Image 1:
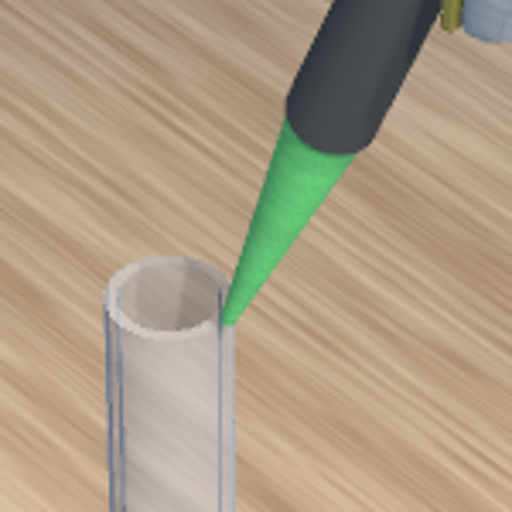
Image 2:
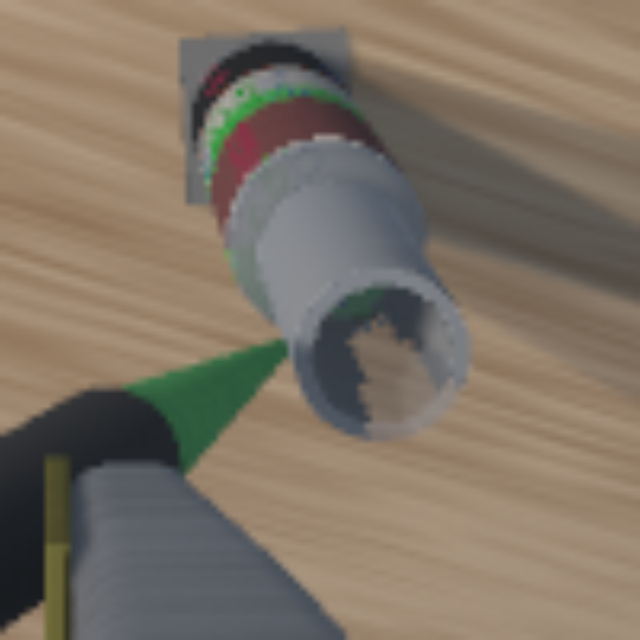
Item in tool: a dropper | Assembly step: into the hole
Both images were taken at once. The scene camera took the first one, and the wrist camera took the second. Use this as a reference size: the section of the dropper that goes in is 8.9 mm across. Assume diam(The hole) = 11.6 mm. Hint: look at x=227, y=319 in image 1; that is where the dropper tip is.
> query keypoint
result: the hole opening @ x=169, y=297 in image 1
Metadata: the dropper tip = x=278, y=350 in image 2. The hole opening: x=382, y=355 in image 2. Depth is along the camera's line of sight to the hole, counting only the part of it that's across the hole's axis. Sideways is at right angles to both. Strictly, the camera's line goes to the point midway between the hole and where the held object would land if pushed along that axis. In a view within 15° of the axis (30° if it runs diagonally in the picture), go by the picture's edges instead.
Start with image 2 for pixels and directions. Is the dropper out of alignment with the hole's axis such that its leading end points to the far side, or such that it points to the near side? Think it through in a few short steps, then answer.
Leading end at x=278, y=350
50 mm back along its center line: x=46, y=500
If it were straight, that would be at x=342, y=543
The difference has a component of 132.6 px to the near side
At about 15.19 px/mm, that's 132.6 / 15.19 = 8.7 mm
Its tail end leans asin(8.7 / 50) = 10° that way, so its leading end points to the far side
=> Far side
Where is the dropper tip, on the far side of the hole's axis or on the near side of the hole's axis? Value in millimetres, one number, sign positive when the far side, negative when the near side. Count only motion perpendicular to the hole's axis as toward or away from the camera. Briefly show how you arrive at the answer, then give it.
Image 2: leading end at x=278, y=350, hole at x=382, y=355
Image 1: leading end at x=227, y=319, hole at x=169, y=297
Let g be the gap along the axis, d the offset away from image 2's camera, and s the offset to the right in image 2
s ≈ -7.6 mm
In image 2 it looks -3.9 mm out along the axis: 0.27 g + 0.96 d + 0.06 s = -3.9
In image 1 it looks -2.5 mm out along the axis: 0.76 g + 0.63 d + 0.16 s = -2.5
Solving: g = 1.7 mm, d = -4.1 mm
=> -4.1
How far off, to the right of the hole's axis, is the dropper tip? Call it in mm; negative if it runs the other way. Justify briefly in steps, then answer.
Leading end at x=278, y=350, hole at x=382, y=355
Gap along the axis ≈ 1.6 mm
Pushed straight in, it lands at x=277, y=345
Its miss has a component of 94.2 px left
Scale that way ≈ 12.44 px/mm
Offset = 94.2 / 12.44 = 7.6 mm
=> -7.6
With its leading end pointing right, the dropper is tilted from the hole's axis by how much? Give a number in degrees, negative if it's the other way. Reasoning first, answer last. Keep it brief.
Leading end at x=278, y=350
50 mm back along its center line: x=46, y=500
If it were straight, that would be at x=342, y=543
The difference has a component of 259.8 px left
At about 15.92 px/mm, that's 259.8 / 15.92 = 16.3 mm
Its tail end leans asin(16.3 / 50) = 19° that way, so its leading end points right
=> +19
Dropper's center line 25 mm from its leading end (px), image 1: x=293, y=189
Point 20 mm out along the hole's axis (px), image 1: x=167, y=155
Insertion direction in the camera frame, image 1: [-0.01, 0.74, 0.68]
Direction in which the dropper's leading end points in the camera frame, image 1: [-0.29, 0.52, 0.80]
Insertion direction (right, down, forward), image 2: [-0.01, -0.18, 0.98]
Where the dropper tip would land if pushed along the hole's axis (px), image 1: x=227, y=330
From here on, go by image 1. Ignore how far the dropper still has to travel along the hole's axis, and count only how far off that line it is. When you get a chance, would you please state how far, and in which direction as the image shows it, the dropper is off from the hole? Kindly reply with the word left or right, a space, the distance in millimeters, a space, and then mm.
right 6.4 mm
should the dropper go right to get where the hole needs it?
no
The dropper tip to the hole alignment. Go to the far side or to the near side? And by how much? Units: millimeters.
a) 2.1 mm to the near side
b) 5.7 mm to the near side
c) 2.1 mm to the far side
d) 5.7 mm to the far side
d
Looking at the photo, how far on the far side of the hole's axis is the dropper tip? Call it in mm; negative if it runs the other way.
-5.7
